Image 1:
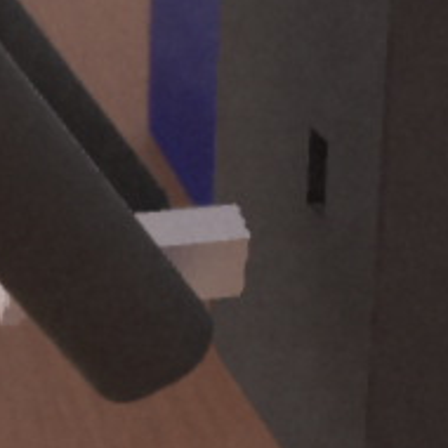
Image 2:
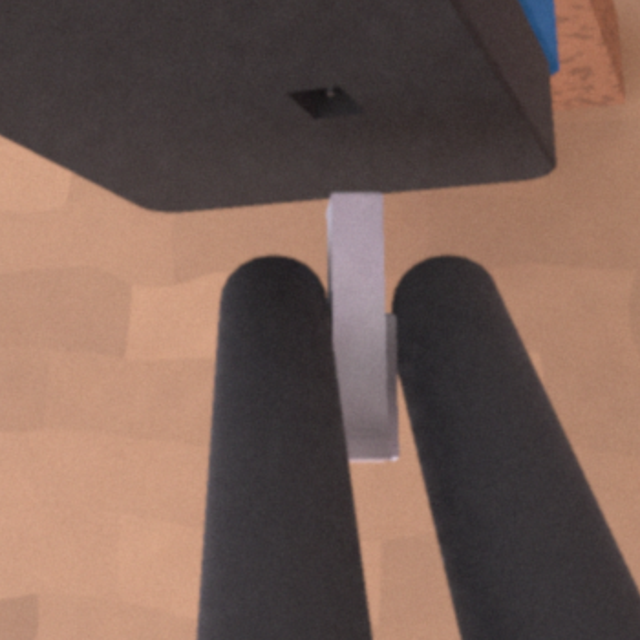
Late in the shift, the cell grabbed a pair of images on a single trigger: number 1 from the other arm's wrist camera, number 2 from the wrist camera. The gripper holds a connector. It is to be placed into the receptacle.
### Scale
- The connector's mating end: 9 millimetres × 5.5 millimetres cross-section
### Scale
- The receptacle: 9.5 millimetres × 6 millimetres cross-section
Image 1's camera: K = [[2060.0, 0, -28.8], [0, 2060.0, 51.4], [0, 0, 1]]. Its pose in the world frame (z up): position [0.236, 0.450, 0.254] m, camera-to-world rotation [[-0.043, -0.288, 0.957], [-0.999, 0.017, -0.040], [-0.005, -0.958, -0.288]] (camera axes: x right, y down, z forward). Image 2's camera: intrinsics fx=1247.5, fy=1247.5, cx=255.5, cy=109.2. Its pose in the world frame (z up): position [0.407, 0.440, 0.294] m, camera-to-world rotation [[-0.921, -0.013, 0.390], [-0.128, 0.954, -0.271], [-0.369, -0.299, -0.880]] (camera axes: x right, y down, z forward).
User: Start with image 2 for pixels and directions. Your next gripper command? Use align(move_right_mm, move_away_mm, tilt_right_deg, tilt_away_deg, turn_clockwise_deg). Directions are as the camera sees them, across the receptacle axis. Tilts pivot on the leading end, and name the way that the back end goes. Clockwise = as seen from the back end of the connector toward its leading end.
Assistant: align(-2.7, -8.0, 0, -2, -22)
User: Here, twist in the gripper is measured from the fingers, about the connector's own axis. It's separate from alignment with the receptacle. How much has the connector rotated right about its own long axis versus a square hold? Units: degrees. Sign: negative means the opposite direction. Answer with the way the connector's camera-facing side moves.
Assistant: 0
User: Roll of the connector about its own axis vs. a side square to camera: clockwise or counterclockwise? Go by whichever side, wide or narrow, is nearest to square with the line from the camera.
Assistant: clockwise
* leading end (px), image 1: [240, 249]
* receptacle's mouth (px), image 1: [317, 173]
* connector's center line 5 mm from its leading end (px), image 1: [197, 254]
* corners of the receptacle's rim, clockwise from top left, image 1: [310, 125], [327, 142], [324, 222], [306, 203]
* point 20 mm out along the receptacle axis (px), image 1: [144, 185]
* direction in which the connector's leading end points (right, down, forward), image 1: [0.99, -0.08, 0.14]
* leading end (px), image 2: [353, 200]
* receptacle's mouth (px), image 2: [326, 103]
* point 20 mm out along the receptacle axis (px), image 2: [329, 289]
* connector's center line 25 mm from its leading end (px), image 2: [357, 433]
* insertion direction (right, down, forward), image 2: [0.01, -0.95, 0.32]
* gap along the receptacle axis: 8.7 mm
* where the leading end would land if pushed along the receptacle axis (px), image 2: [352, 126]
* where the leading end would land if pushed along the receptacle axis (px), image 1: [314, 244]
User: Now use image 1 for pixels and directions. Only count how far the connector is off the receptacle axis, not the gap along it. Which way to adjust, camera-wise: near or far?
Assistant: Near.
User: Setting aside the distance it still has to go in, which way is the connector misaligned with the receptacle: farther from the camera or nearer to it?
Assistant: Farther
